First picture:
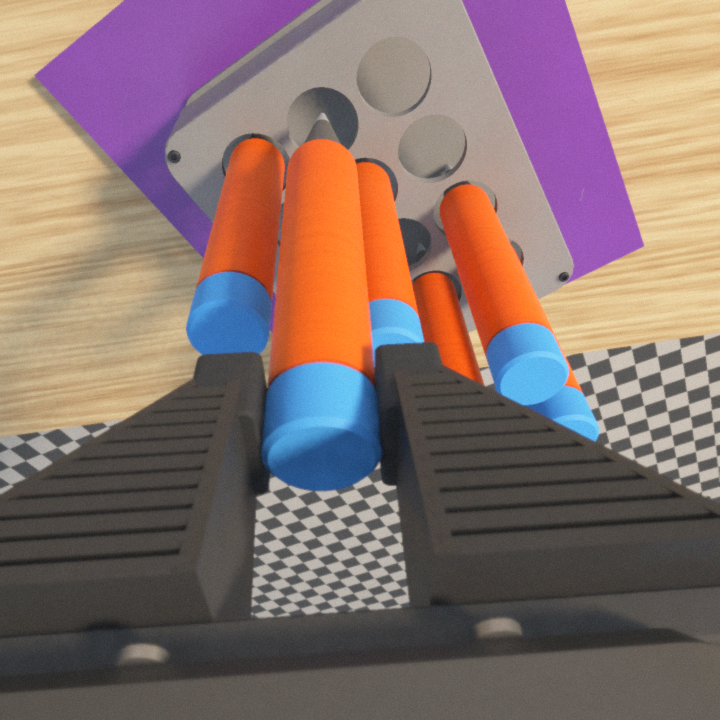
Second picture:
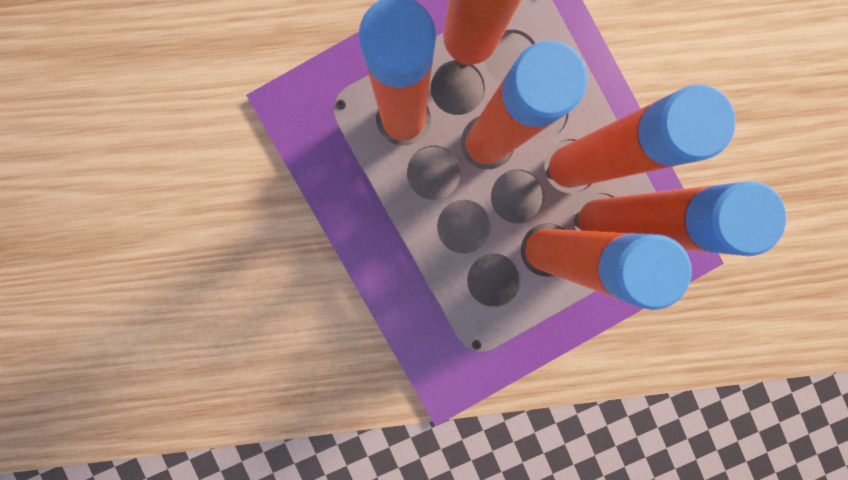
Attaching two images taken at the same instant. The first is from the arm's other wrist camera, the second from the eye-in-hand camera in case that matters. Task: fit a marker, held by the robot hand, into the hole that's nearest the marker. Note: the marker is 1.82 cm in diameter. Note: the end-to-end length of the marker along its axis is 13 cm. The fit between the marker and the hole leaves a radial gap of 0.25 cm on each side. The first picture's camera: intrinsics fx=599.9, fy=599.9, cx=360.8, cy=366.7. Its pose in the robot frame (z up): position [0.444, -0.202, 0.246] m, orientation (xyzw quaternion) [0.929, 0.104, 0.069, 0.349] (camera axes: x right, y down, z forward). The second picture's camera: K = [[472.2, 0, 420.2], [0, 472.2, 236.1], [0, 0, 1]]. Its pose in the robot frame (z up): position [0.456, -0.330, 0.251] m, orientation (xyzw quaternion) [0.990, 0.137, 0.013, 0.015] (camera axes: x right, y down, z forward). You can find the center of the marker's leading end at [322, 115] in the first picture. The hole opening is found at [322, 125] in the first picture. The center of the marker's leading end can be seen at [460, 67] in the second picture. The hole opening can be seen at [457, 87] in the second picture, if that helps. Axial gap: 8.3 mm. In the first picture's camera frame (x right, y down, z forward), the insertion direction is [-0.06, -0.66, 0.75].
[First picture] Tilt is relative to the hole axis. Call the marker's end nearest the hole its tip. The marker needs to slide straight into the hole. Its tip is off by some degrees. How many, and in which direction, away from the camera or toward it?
2.9 degrees, toward the camera.
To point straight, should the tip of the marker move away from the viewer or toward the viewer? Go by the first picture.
away
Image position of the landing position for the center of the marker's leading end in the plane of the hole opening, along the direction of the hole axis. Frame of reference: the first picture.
[322, 106]
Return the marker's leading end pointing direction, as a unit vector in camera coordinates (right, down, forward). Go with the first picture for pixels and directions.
[-0.05, -0.70, 0.71]
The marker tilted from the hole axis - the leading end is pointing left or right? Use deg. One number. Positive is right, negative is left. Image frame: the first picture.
+0.6
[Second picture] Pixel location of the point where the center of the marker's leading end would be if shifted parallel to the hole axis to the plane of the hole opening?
[458, 73]
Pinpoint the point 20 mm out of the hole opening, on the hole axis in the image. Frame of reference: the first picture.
[323, 149]
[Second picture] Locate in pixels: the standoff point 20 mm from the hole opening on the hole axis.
[462, 72]
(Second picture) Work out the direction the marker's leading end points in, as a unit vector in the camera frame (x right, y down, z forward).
[-0.01, -0.08, 1.00]
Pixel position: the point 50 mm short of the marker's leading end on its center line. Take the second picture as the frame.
[475, 21]
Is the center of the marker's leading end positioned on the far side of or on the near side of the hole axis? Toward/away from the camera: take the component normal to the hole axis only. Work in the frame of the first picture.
Near side
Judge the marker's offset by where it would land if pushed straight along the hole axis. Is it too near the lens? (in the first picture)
Yes
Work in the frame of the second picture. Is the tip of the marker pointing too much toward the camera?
No
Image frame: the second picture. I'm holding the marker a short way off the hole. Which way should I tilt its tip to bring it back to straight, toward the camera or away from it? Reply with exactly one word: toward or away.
toward
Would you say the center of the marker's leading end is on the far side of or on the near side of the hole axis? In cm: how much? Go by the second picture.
Far side, 0.6 cm
